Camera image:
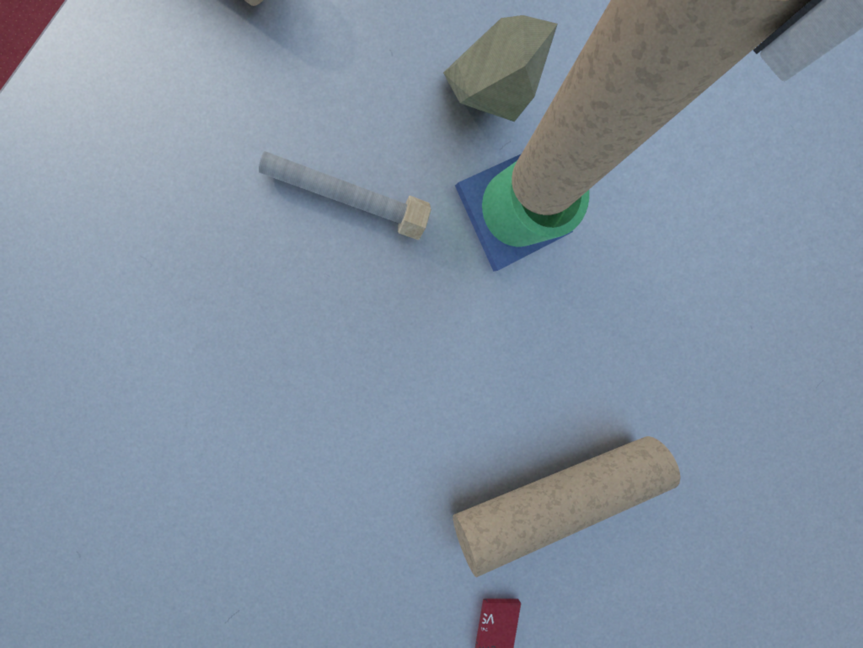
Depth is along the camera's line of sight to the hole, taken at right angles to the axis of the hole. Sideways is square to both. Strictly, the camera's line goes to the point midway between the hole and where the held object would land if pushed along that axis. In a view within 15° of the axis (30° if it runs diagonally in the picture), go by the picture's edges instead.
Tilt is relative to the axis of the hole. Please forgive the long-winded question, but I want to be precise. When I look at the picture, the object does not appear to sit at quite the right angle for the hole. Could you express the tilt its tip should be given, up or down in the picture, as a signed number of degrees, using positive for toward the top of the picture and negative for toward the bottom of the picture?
+9.7°

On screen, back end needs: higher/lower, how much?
Lower, 9.7°

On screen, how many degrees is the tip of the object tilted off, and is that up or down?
9.7°, down

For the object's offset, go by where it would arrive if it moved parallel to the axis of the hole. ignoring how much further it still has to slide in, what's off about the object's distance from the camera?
it's too close

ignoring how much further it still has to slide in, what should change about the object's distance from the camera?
make it farther

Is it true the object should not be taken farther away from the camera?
No

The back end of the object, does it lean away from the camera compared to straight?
No

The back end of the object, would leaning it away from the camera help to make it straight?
Yes

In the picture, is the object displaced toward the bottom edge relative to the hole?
No

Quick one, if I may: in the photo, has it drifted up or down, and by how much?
Up, 6 mm

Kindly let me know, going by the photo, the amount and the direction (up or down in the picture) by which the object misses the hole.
Up, 6 mm
